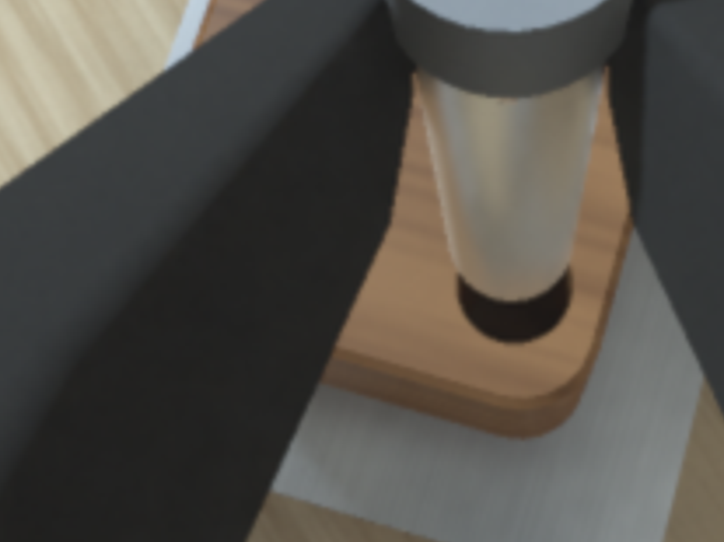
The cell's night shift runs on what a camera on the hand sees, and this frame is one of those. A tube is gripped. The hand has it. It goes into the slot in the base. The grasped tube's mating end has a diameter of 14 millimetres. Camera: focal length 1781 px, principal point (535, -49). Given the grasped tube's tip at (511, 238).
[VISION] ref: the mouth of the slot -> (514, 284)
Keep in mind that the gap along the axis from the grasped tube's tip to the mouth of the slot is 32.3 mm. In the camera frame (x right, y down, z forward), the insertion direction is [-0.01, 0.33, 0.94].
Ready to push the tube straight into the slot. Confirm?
Yes. It's lined up and straight, so guide it straight in.
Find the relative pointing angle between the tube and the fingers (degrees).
31.9
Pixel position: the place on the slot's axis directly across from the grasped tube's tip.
(514, 240)
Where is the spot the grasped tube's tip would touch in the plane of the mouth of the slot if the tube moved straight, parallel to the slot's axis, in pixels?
(511, 282)
